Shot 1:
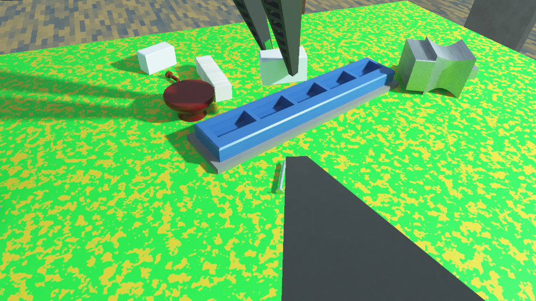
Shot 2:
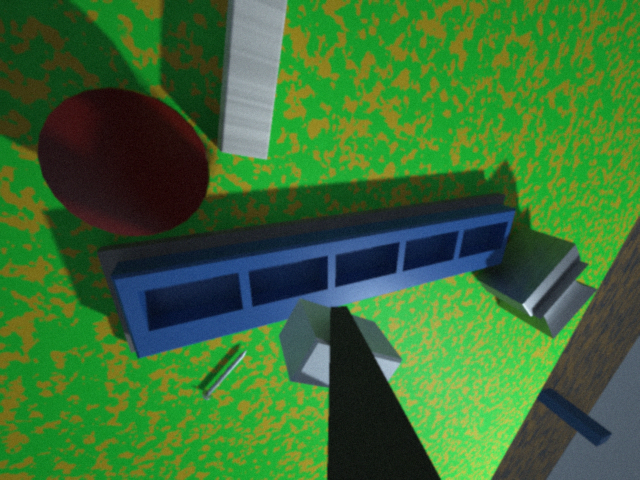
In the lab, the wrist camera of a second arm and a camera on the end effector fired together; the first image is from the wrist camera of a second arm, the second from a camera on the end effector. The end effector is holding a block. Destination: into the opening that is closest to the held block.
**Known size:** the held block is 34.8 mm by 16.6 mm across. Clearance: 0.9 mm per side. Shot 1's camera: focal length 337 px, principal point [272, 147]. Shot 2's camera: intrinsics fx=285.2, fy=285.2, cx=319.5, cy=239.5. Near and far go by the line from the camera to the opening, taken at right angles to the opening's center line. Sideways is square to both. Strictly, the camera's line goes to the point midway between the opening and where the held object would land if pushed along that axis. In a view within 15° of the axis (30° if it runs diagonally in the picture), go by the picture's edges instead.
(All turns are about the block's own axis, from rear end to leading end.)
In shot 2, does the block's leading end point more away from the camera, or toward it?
Away
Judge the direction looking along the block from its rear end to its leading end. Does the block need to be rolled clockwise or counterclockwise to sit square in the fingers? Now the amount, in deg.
Counterclockwise, 30°
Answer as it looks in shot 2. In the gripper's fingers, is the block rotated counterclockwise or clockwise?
Clockwise
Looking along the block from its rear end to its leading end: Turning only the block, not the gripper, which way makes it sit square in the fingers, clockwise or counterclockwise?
Counterclockwise
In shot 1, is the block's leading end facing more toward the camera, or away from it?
Away
